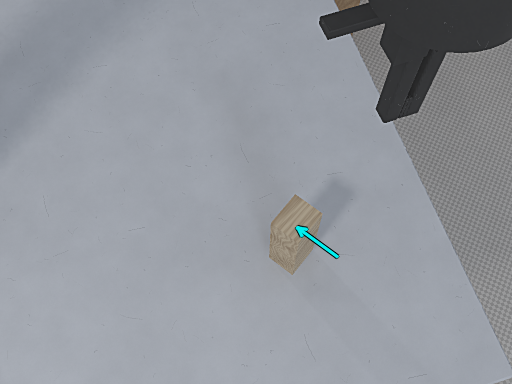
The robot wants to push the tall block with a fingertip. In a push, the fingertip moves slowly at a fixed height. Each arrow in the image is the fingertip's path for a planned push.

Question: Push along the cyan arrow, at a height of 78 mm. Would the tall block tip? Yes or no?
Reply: Yes
